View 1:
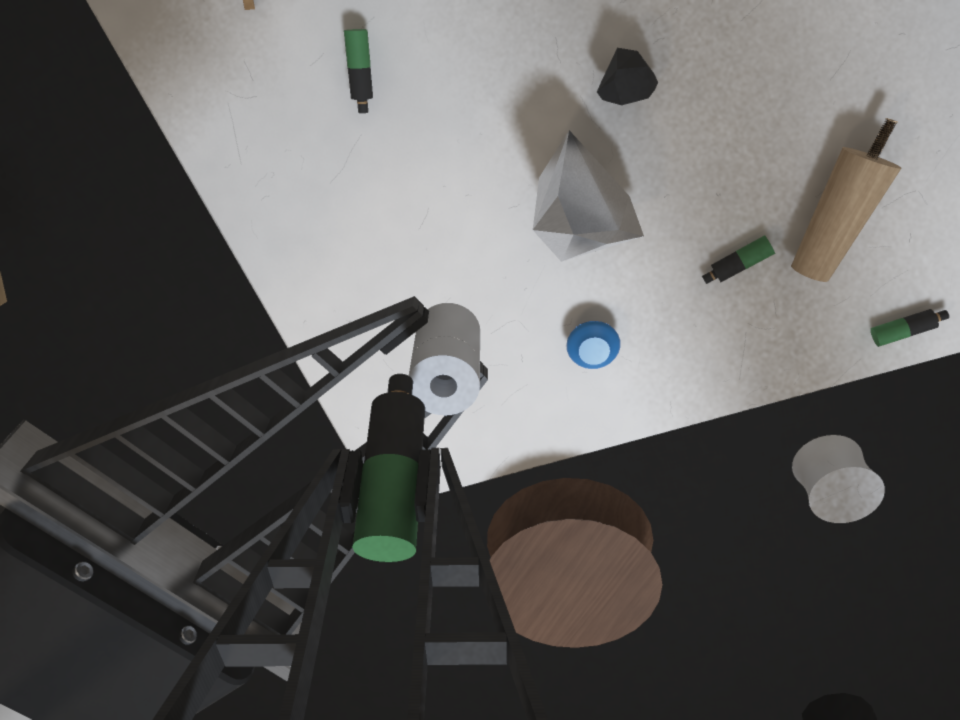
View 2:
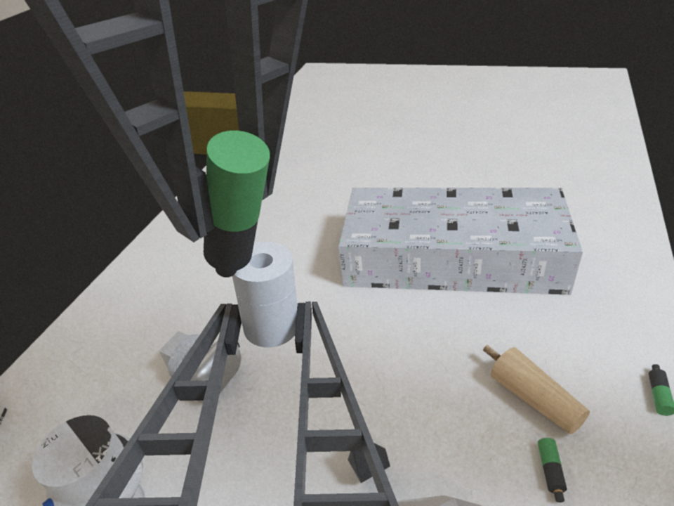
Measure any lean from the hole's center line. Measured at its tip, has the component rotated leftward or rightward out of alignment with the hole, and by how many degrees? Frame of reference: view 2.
Leftward, 11°
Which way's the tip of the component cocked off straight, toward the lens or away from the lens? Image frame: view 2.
Away
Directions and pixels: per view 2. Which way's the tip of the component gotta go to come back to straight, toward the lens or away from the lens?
Toward
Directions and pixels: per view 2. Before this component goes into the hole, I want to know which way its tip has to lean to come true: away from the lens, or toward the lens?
Toward the lens
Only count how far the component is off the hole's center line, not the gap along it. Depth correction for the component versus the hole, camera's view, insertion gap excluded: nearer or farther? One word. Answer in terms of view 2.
farther
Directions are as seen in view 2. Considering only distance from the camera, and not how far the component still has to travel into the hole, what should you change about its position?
Move it farther from the camera
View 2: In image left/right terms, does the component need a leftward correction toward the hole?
No
